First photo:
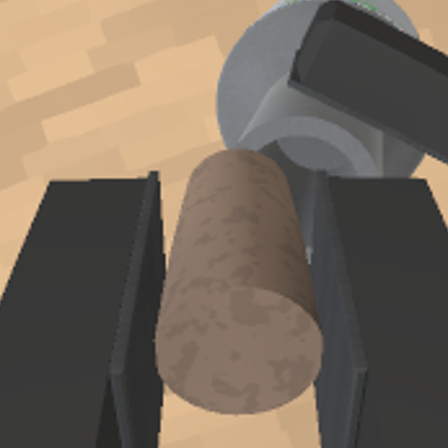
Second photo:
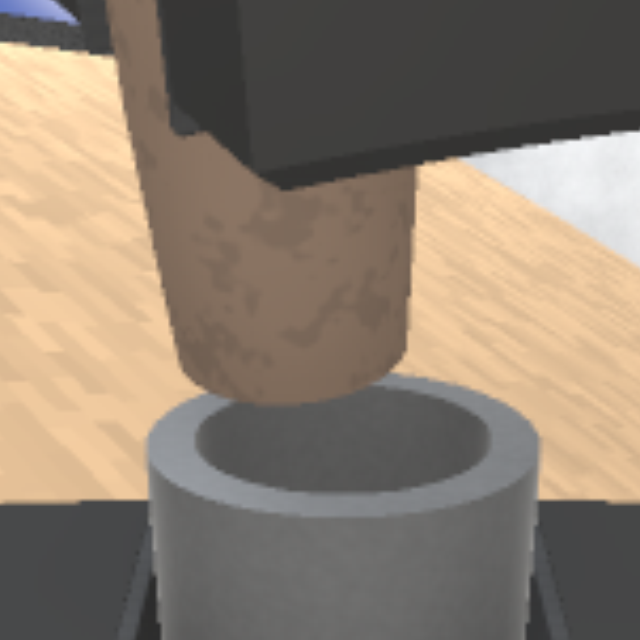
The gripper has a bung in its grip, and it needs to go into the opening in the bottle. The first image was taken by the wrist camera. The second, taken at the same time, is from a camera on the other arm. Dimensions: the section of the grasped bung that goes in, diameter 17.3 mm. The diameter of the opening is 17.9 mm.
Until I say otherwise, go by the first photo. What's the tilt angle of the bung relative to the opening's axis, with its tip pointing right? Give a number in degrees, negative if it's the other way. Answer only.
-12
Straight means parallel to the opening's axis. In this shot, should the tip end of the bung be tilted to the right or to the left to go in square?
It should be tilted to the right.
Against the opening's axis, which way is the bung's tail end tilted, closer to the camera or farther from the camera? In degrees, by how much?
Farther, 4 degrees
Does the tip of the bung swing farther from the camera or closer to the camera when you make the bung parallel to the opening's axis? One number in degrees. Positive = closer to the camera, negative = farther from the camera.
-4
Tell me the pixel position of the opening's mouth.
[301, 193]
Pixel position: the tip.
[237, 194]
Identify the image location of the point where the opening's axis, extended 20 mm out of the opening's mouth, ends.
[283, 252]
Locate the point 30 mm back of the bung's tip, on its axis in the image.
[238, 326]
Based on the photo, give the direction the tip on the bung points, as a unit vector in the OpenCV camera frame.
[0.00, -0.62, 0.78]
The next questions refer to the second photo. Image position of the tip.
[292, 343]
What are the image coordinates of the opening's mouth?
[343, 433]
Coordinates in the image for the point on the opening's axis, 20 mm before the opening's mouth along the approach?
[343, 99]
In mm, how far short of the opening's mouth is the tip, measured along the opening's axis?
3.1 mm
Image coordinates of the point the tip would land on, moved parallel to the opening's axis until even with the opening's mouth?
[293, 387]
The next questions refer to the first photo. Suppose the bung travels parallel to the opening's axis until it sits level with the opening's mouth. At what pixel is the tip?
[241, 187]
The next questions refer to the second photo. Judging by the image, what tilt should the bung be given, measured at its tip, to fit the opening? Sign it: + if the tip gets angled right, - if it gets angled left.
-3°
